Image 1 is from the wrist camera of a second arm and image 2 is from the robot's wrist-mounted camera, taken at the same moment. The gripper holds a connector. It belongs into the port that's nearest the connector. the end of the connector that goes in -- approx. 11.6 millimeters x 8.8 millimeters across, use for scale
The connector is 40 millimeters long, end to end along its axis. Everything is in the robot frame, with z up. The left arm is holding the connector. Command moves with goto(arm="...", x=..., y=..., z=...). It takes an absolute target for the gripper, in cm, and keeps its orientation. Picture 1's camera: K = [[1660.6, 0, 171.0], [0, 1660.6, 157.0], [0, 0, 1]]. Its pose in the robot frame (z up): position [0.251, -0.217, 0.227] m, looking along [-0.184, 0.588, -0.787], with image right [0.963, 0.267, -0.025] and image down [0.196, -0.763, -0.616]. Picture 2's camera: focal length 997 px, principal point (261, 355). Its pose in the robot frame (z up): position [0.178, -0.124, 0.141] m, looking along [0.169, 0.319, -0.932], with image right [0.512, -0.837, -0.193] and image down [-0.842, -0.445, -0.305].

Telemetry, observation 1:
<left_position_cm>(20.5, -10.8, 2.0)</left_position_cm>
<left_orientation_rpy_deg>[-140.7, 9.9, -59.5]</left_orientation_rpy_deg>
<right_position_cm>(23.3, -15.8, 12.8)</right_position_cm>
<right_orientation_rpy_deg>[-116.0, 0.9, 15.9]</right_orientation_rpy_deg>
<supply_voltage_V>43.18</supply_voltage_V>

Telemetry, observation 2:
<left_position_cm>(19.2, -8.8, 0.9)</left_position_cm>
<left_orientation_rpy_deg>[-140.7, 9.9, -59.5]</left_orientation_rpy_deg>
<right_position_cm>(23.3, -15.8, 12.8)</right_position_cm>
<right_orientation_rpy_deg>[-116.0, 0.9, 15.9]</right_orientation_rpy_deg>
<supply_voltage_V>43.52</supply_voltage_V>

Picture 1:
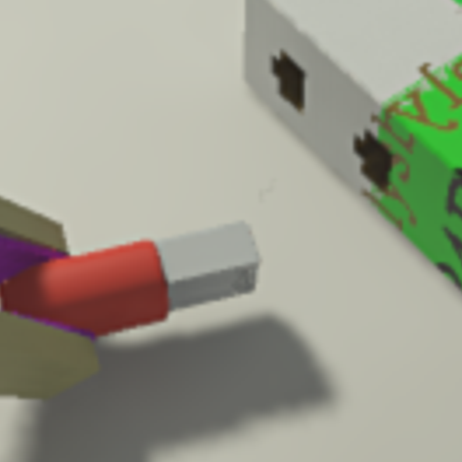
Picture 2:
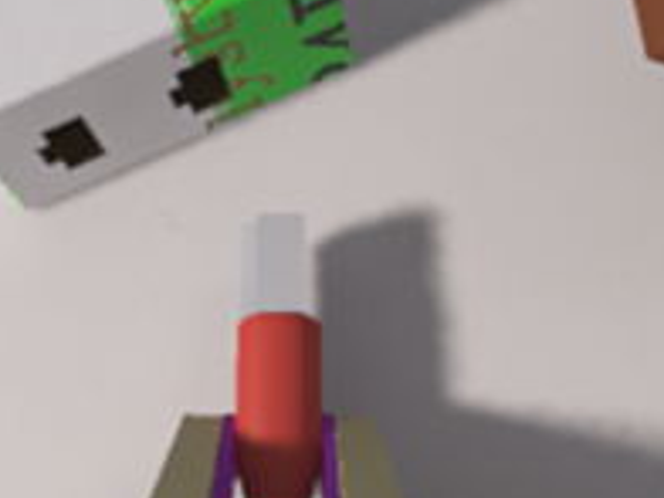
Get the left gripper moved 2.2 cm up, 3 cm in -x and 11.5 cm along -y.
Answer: goto(arm="left", x=16.2, y=-20.3, z=3.1)
